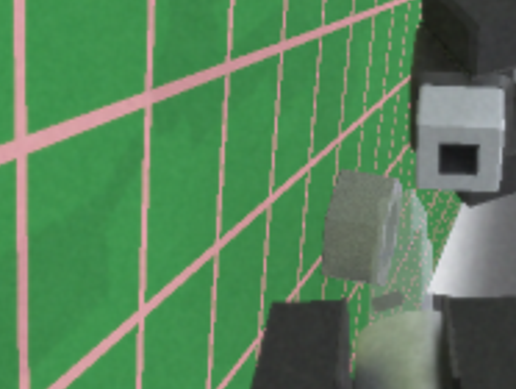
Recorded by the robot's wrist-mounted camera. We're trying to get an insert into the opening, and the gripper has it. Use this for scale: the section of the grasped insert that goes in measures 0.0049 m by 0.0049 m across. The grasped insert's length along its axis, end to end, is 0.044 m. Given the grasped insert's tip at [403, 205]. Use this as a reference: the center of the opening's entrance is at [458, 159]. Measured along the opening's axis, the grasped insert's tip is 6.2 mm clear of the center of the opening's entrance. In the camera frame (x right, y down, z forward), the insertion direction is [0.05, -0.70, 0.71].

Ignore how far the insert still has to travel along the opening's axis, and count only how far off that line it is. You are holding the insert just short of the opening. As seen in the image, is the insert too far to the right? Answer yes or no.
No
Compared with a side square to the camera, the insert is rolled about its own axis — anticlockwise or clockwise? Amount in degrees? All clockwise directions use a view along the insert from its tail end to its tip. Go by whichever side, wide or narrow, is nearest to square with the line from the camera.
Anticlockwise, 27°
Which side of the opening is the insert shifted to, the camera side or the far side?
The far side, 3.8 mm.
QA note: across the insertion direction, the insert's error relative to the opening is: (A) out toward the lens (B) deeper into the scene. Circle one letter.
B
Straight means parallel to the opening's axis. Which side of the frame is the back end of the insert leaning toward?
Right
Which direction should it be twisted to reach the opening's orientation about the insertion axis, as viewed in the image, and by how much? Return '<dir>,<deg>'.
clockwise,25
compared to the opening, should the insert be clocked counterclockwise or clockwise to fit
clockwise
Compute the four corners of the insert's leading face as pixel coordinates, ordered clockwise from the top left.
[379, 199], [412, 187], [427, 212], [395, 223]
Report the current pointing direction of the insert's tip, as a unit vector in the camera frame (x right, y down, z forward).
[0.00, -0.70, 0.71]
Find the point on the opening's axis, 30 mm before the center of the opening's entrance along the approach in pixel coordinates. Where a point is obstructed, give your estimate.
[450, 323]
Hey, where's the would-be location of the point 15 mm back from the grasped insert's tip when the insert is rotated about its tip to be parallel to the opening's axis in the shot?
[395, 286]
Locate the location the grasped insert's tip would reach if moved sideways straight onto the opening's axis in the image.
[457, 188]
